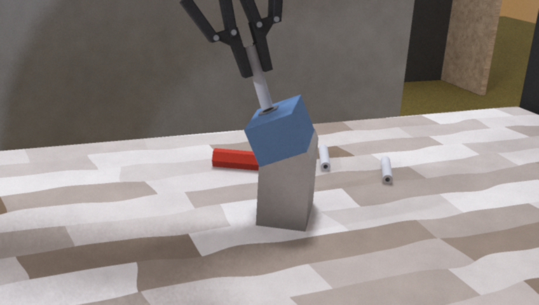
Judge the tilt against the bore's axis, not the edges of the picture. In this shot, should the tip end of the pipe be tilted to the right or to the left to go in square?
It should be tilted to the right.
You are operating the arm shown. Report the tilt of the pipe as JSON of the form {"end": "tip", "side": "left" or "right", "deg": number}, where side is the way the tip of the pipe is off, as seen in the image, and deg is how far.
{"end": "tip", "side": "left", "deg": 5.7}
